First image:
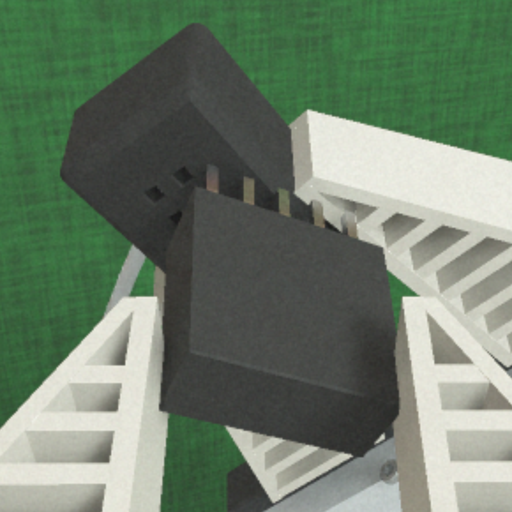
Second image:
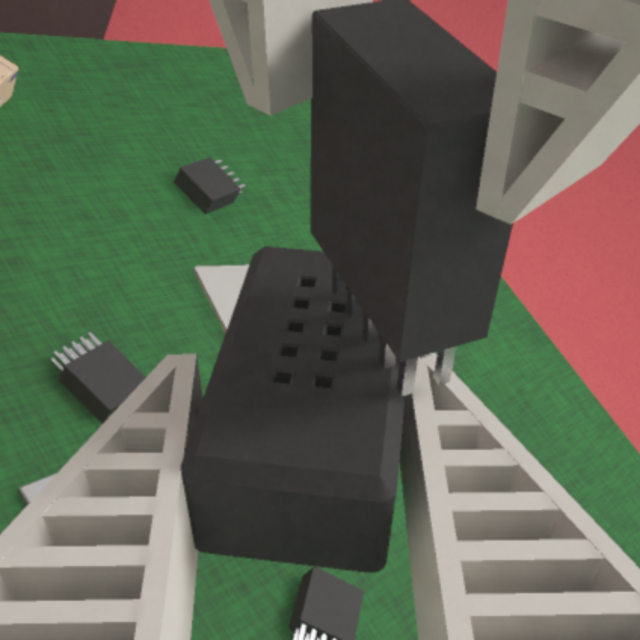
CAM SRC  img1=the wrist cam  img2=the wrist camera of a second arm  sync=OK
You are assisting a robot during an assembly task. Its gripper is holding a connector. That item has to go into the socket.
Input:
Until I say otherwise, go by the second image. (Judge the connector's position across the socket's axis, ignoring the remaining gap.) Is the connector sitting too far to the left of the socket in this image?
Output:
No

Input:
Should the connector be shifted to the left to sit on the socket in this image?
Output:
Yes

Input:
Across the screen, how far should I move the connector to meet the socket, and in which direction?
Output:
9.6 mm to the left

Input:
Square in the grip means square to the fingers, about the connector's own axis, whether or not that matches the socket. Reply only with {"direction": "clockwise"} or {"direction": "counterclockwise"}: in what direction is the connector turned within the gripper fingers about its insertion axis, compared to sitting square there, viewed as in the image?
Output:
{"direction": "clockwise"}

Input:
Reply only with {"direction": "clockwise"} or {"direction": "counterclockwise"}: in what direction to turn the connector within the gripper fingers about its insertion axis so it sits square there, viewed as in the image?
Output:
{"direction": "counterclockwise"}

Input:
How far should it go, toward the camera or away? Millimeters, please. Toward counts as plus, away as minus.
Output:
-1.3 mm

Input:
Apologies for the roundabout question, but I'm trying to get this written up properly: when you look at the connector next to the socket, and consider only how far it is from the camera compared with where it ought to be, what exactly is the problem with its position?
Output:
It's too close to the camera

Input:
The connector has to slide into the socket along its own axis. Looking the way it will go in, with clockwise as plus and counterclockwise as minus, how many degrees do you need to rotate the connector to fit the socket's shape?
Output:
+30°

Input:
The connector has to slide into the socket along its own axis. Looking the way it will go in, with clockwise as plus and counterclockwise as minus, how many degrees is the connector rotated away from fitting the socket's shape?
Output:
-30°

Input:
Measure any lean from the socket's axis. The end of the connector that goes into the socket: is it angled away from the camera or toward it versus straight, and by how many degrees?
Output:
Away from the camera, 3°
